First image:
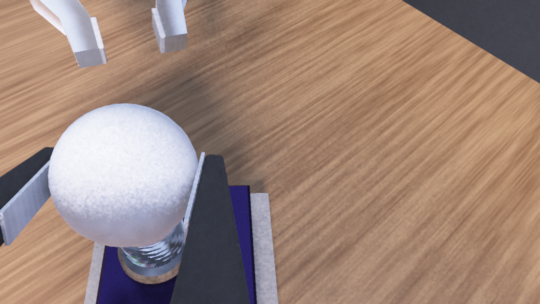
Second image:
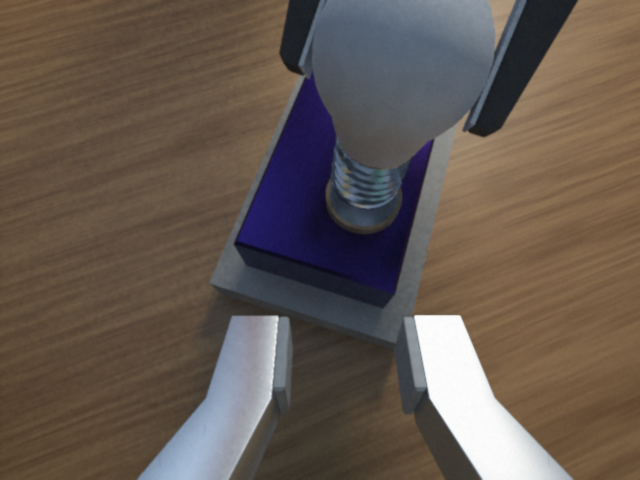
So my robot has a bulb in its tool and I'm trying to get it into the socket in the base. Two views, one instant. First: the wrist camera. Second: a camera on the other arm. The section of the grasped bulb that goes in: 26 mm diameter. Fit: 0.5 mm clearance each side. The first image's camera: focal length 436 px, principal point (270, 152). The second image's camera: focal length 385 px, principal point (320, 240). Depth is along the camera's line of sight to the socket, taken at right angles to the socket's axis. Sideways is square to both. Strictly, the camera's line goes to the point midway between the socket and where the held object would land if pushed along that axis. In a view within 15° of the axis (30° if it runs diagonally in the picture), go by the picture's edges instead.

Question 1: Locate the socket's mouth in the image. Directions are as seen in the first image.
(154, 245)
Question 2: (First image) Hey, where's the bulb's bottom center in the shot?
(153, 238)
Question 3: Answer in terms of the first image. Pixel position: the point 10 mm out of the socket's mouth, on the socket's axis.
(151, 235)
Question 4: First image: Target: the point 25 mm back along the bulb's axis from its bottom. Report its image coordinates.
(143, 213)
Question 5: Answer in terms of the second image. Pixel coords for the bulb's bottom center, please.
(364, 181)
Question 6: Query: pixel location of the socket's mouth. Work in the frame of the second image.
(363, 194)
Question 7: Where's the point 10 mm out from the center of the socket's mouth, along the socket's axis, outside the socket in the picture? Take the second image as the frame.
(366, 181)
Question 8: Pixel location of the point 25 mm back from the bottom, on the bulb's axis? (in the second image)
(377, 135)
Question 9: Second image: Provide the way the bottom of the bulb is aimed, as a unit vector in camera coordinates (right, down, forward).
[-0.05, 0.43, 0.90]
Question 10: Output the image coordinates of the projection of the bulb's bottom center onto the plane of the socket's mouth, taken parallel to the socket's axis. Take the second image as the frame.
(362, 192)
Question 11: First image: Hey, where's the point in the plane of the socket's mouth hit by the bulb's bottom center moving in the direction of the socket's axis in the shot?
(156, 247)
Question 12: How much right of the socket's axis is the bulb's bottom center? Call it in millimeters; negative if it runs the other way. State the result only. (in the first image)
0.6
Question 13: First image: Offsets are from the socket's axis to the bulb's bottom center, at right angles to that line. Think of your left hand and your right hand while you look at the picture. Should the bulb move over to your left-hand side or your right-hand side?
It should move over to the left-hand side.
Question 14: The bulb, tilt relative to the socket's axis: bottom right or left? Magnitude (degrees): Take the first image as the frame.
3.0 degrees right
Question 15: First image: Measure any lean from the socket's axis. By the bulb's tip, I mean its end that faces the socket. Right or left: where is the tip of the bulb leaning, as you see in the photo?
right
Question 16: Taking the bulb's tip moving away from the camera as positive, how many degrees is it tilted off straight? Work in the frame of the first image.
4.6°
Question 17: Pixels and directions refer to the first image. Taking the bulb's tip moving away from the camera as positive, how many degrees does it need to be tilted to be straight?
-4.6°
